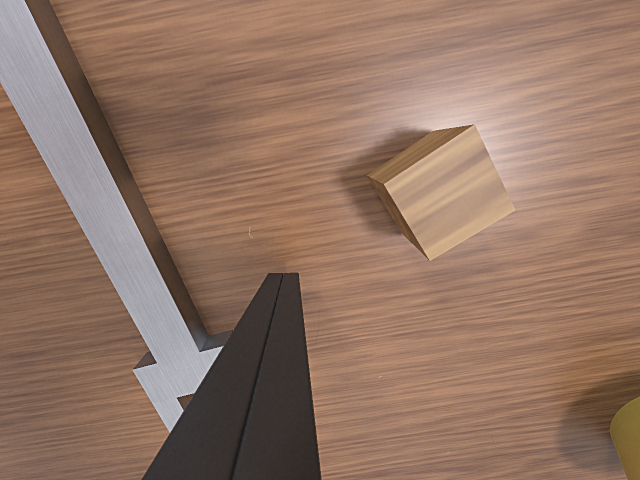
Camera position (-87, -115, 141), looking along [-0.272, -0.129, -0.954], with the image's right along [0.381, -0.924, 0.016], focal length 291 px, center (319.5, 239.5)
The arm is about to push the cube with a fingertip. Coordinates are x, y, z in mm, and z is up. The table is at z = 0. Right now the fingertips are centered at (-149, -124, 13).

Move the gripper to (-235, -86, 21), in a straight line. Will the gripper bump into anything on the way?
No

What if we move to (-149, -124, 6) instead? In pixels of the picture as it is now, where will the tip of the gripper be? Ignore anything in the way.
(285, 274)
